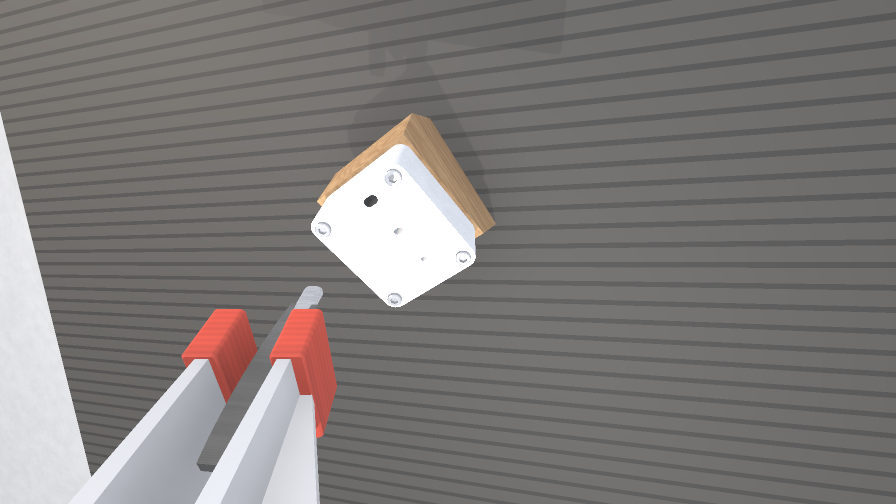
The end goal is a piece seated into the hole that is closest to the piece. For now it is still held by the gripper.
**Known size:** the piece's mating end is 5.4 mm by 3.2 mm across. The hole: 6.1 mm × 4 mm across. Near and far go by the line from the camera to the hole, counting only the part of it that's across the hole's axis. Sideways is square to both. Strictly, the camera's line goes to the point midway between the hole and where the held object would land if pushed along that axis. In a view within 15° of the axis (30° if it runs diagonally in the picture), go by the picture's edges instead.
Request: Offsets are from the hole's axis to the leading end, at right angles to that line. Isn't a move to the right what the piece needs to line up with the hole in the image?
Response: Yes

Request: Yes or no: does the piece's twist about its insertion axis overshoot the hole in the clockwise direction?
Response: Yes

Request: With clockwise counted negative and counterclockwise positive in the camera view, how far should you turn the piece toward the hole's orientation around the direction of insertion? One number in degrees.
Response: +37°
